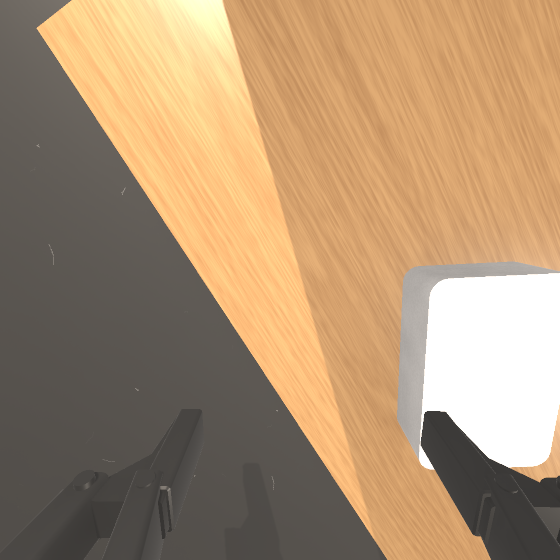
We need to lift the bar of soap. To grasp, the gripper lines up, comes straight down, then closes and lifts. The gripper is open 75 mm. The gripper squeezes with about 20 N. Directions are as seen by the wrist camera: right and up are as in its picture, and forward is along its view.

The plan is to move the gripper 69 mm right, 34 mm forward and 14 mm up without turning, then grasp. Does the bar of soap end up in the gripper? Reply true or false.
true

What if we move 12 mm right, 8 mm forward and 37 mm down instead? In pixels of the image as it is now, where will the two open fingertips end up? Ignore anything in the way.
(241, 516) and (444, 519)

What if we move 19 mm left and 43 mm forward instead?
(187, 382) and (339, 383)

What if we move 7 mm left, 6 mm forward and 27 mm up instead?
(190, 343) and (395, 345)

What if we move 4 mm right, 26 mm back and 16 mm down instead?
(195, 535) and (487, 540)

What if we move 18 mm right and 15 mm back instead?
(250, 451) and (506, 454)

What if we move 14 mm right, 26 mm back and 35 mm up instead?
(230, 341) and (523, 342)

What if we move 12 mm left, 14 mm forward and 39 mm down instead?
(182, 507) and (373, 510)
